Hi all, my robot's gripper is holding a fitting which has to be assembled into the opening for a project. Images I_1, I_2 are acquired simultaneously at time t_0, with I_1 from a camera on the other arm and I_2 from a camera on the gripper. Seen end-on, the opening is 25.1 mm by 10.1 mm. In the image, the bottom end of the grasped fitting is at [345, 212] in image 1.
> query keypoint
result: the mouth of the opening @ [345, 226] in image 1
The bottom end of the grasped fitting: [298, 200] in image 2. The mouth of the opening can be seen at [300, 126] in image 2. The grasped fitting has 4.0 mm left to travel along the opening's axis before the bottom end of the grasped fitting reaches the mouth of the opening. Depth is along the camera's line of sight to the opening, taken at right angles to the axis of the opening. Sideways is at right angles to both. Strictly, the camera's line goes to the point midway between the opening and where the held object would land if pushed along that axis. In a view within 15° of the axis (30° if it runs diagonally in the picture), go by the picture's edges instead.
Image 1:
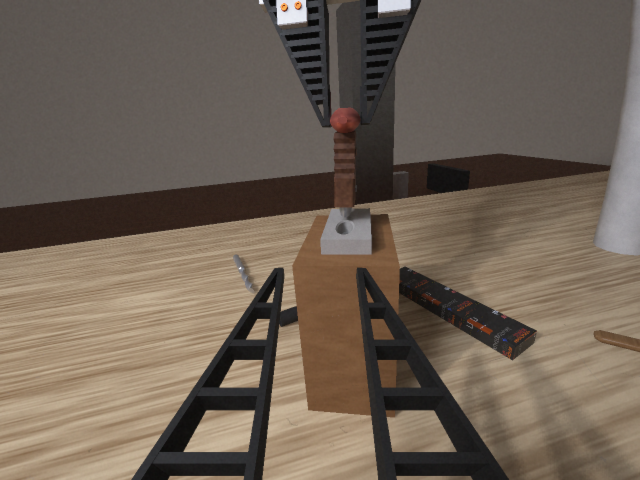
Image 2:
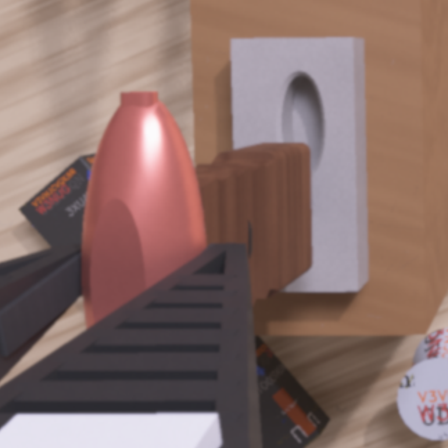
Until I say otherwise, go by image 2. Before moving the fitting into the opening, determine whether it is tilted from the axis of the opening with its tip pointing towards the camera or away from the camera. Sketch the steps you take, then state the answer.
Tip at [298, 200]
50 mm back along its center line: [184, 253]
If it were straight, that would be at [194, 256]
The difference has a component of 8.2 px away from the camera
At about 5.72 px/mm, that's 8.2 / 5.72 = 1.4 mm
Its tail end leans asin(1.4 / 50) = 2° that way, so its tip points towards the camera
=> towards
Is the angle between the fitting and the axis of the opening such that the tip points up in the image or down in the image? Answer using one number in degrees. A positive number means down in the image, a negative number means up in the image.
1
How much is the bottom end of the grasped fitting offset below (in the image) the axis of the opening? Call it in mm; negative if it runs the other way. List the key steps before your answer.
Tip at [298, 200], opening at [300, 126]
Gap along the axis ≈ 4.0 mm
Pushed straight in, it lands at [304, 197]
Its miss has a component of 68.0 px down in the image
Scale that way ≈ 4.08 px/mm
Offset = 68.0 / 4.08 = 16.7 mm
=> 16.7
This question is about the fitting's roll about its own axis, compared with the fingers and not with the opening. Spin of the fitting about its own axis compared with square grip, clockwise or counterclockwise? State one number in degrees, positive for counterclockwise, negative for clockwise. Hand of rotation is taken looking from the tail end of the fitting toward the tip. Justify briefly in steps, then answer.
Across its tip, its midline runs from [297, 162] to [299, 239]
Square in the fingers, that would run from [297, 162] to [299, 239]
So it's rolled about 0°
=> 0
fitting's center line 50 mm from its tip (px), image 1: [345, 138]
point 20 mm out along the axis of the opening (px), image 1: [343, 196]
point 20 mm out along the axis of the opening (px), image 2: [267, 134]
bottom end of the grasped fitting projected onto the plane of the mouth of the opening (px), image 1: [345, 218]
